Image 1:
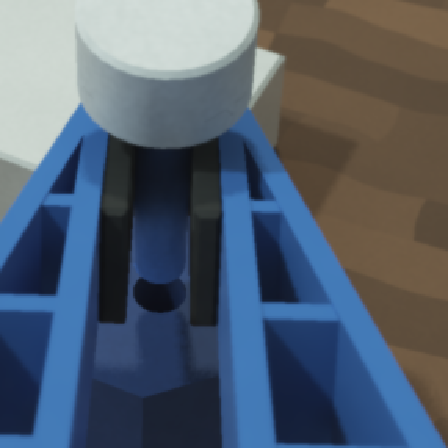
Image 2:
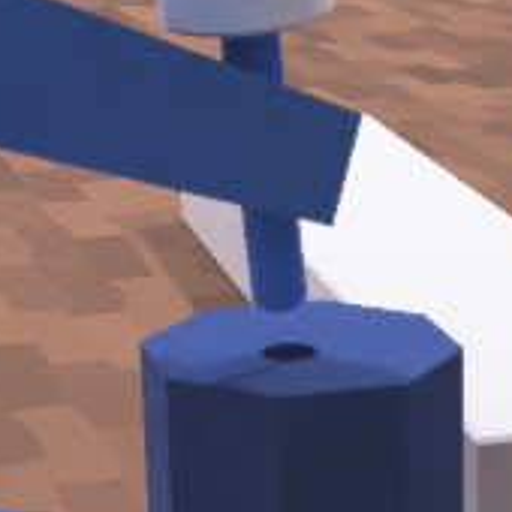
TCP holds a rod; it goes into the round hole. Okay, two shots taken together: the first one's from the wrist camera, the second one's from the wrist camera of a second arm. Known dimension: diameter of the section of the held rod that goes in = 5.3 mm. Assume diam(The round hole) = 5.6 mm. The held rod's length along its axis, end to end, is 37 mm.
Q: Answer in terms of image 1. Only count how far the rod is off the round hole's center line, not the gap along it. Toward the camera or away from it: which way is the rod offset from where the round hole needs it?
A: Toward

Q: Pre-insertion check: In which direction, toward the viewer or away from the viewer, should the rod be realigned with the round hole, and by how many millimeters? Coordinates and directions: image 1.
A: Away from the viewer, 1 mm

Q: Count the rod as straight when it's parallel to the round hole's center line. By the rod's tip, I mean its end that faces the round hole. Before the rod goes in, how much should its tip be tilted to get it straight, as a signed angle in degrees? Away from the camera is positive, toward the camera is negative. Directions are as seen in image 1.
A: -6.1°

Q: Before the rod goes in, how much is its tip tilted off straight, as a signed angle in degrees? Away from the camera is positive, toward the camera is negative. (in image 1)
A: +6.1°
